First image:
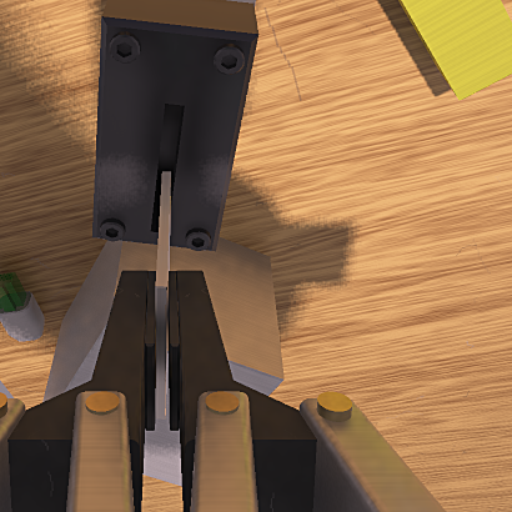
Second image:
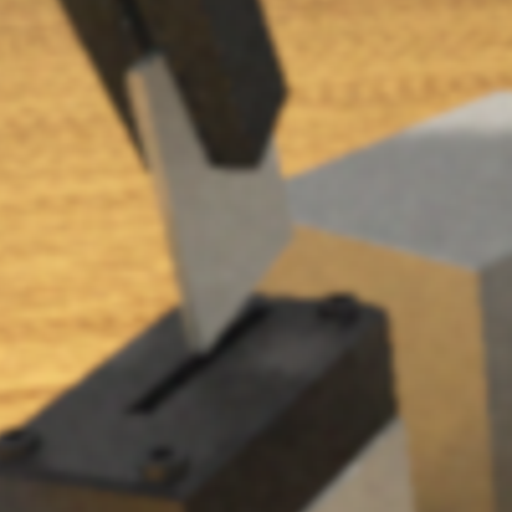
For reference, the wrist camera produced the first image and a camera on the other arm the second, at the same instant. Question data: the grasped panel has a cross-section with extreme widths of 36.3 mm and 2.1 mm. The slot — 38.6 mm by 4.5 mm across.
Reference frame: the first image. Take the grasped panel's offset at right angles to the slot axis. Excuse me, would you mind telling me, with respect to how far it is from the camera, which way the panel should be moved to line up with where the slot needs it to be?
Nearer the camera
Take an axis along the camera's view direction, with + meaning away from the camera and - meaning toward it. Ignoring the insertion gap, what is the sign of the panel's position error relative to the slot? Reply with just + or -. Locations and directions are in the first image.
+
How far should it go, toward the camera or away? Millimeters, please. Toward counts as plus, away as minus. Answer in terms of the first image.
+16.4 mm
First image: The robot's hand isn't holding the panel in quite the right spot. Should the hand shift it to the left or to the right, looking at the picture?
It should shift it to the left.
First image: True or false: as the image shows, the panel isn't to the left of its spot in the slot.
True
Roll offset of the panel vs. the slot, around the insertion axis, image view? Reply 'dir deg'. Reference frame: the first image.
ccw 5
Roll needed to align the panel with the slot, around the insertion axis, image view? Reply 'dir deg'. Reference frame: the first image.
cw 5
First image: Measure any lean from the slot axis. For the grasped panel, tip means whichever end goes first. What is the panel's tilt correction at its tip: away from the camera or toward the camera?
The tip needs 5° toward the camera.
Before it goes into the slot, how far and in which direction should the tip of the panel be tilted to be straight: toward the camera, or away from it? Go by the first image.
5° toward the camera
